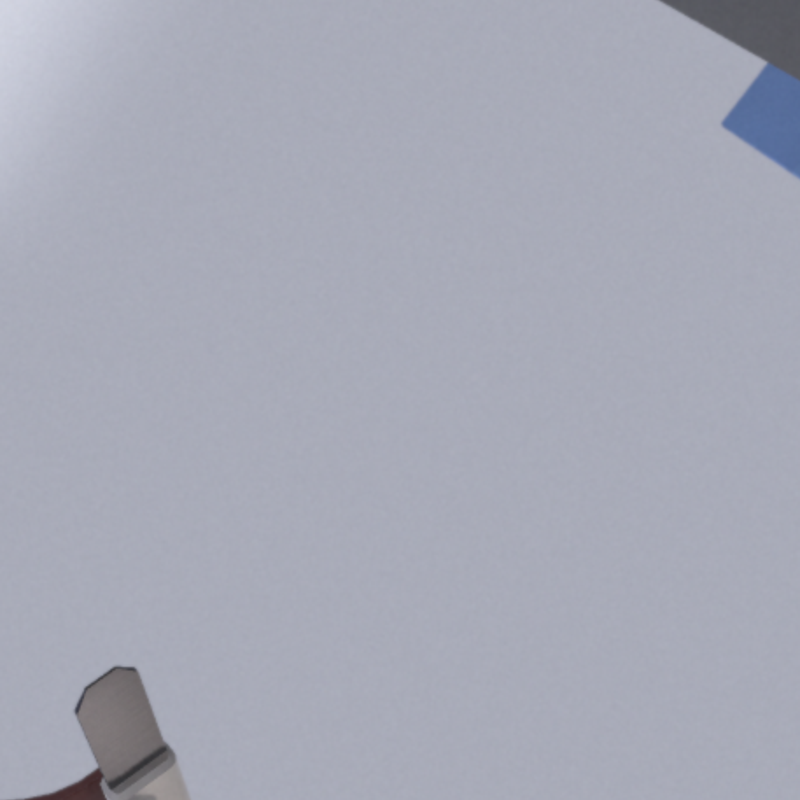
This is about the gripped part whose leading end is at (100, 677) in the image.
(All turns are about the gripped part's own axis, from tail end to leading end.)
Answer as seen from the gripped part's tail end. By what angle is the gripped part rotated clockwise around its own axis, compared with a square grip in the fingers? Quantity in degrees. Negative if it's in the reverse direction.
18.0
